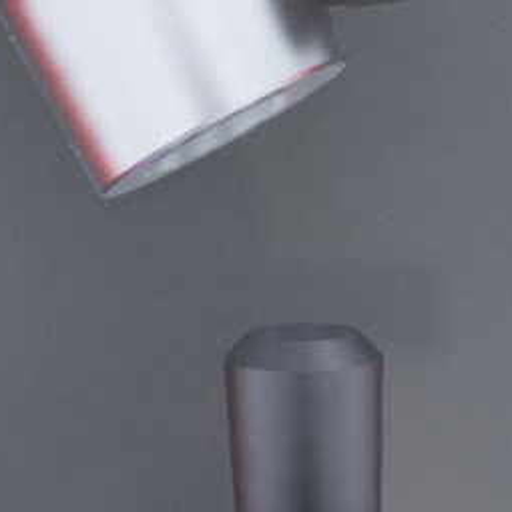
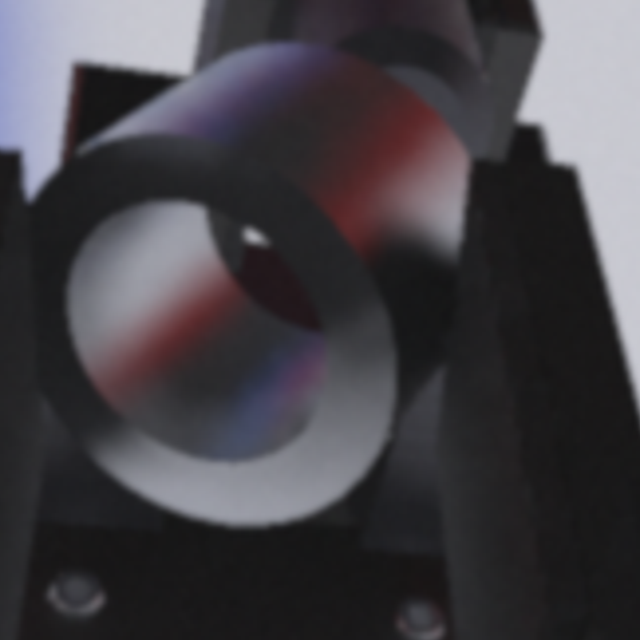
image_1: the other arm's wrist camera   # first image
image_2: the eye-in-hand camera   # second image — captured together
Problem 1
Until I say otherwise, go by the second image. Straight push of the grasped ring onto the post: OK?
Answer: Not yet. Swing the grasped ring's tail end 25 degrees right and 7 degrees farther from the camera, pivoting on its leading end. Shift the grasped ring 0.53 cm right and 0.20 cm farther from the camera. Then push it straight on.
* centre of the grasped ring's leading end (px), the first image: (223, 133)
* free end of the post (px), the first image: (302, 331)
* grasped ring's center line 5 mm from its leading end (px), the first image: (190, 63)
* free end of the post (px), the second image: (394, 134)
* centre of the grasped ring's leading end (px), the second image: (315, 222)
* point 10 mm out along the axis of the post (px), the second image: (404, 205)
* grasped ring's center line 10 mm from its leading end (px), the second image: (239, 294)
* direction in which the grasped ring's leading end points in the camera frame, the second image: [0.37, -0.38, 0.85]
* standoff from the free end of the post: 1.48 cm
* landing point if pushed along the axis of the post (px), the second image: (311, 114)
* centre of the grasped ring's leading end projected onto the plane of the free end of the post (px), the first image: (236, 331)
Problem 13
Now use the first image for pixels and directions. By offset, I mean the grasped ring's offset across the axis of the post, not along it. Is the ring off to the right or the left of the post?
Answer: It's off to the left.
